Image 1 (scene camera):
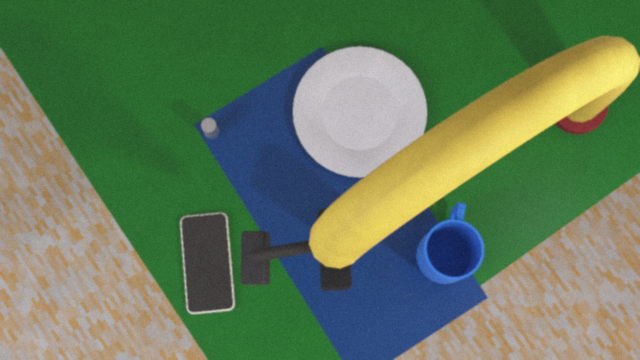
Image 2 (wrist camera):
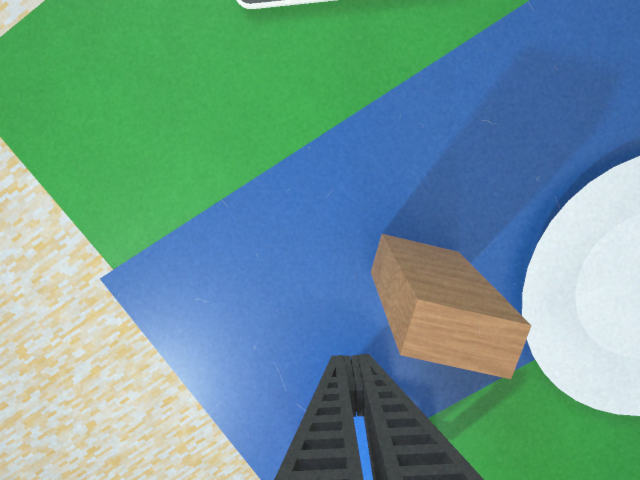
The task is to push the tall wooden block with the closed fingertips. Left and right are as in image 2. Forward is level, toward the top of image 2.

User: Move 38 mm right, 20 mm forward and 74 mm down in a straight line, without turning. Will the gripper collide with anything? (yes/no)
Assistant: no
